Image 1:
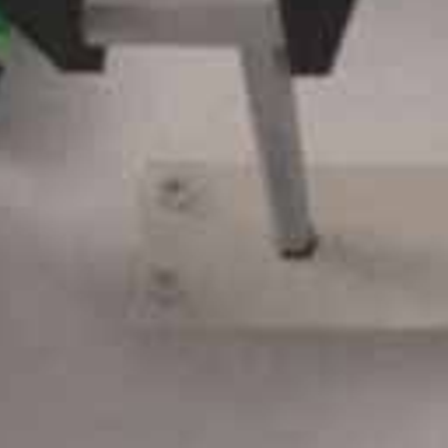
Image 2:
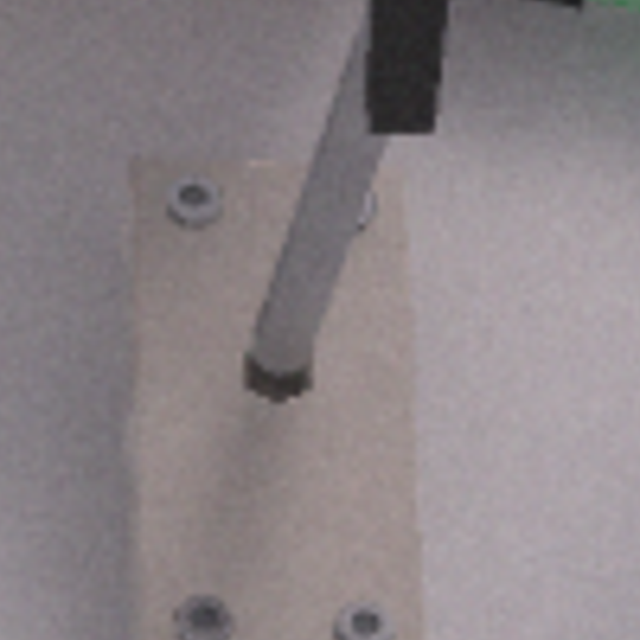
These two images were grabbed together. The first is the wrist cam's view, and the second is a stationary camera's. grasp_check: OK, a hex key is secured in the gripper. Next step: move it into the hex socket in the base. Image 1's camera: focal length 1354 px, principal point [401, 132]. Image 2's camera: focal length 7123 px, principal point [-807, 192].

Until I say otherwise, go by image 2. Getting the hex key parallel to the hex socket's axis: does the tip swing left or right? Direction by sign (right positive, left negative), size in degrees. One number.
6
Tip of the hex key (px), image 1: [291, 236]
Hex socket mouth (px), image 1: [297, 239]
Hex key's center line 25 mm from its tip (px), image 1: [279, 150]
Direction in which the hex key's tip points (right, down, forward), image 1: [-0.01, 0.50, 0.87]
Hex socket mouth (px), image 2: [277, 370]
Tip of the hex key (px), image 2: [278, 352]
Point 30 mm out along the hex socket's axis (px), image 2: [308, 182]
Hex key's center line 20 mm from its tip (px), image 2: [322, 228]
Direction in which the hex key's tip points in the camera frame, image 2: [-0.07, 0.57, 0.82]
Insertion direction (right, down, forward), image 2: [0.03, 0.57, 0.82]
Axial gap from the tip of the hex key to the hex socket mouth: 2 mm
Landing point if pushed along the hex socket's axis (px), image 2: [276, 365]
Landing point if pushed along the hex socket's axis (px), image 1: [292, 240]

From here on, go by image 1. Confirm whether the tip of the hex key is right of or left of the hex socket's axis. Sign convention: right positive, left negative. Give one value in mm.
-1
